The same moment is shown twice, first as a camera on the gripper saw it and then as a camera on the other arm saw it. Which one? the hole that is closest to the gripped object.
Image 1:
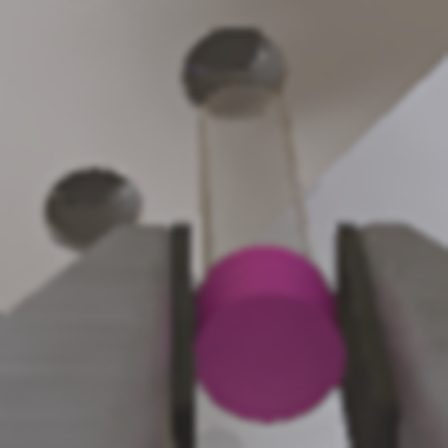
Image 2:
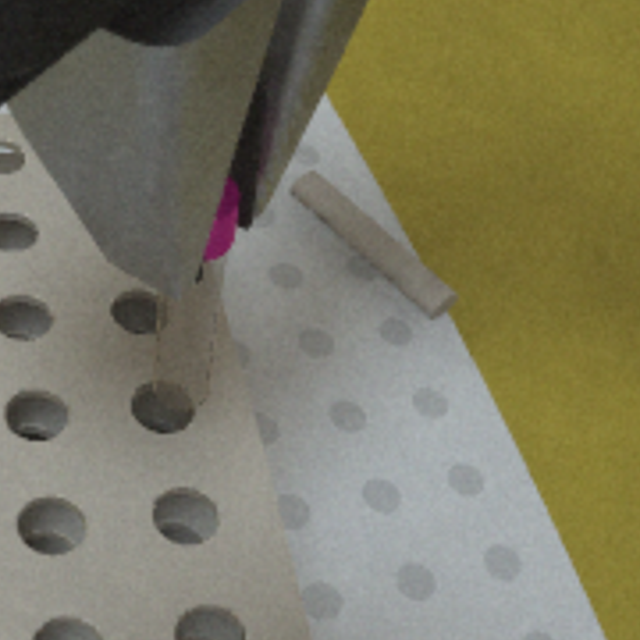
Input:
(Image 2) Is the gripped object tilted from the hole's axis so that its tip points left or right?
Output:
right
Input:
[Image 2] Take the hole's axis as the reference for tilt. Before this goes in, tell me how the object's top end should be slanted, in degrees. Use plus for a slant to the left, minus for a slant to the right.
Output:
-5.4°
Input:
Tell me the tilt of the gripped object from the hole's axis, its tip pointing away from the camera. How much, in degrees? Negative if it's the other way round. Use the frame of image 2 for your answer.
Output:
3.2
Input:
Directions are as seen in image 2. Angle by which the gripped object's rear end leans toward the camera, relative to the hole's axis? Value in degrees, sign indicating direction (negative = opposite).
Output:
3.2
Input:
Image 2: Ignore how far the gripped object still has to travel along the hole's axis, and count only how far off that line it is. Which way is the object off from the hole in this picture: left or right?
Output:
right
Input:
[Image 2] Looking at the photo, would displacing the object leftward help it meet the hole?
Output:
Yes
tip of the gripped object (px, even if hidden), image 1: (243, 123)
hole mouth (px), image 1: (233, 74)
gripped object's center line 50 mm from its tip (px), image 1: (265, 323)
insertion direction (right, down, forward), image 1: [-0.07, -0.40, 0.91]
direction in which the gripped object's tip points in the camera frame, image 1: [0.02, -0.35, 0.94]
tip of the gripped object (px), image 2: (180, 389)
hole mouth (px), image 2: (162, 406)
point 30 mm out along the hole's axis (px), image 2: (185, 313)
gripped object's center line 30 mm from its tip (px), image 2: (190, 295)
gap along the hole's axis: 8 mm
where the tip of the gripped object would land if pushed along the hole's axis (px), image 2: (174, 413)
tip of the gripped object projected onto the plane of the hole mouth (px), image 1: (235, 95)
